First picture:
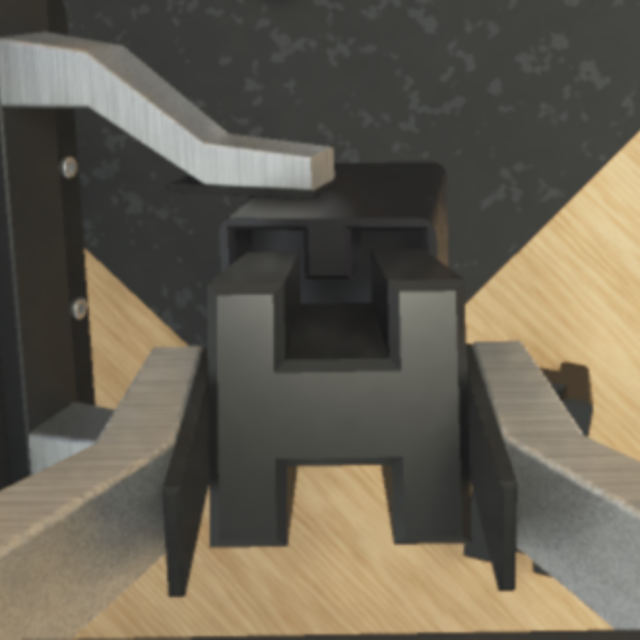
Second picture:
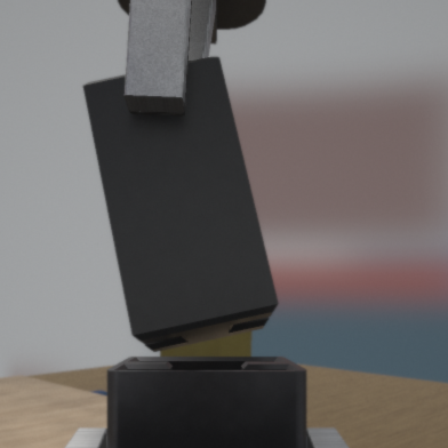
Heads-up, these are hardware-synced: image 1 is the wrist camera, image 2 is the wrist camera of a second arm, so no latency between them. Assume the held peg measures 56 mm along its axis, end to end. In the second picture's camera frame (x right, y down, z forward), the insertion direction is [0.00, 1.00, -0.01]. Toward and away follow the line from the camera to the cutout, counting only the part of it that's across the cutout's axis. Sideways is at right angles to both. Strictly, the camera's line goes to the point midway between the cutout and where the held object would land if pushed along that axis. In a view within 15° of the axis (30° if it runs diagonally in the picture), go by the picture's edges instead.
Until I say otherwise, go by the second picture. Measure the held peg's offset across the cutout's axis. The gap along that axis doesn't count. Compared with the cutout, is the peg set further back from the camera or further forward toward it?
Further back

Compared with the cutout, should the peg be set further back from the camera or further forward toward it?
Further forward

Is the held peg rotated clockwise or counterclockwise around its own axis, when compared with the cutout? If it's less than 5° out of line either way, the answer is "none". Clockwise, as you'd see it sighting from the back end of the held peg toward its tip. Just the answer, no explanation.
none

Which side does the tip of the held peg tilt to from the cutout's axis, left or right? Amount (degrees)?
12° right

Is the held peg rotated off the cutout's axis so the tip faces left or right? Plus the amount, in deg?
12° right

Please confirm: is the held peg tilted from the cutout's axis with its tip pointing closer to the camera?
yes

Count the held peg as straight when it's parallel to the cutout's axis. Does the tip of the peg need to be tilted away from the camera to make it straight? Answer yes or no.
yes
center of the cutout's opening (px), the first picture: [329, 323]
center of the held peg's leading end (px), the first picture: [336, 337]
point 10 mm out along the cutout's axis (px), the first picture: [320, 345]
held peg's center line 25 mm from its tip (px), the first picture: [337, 364]
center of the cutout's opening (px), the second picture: [206, 362]
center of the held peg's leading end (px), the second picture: [207, 334]
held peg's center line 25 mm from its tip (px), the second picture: [184, 225]
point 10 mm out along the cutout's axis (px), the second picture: [206, 315]
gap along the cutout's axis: 6.0 mm
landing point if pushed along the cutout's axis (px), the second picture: [207, 361]
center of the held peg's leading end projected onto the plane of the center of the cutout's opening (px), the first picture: [341, 325]
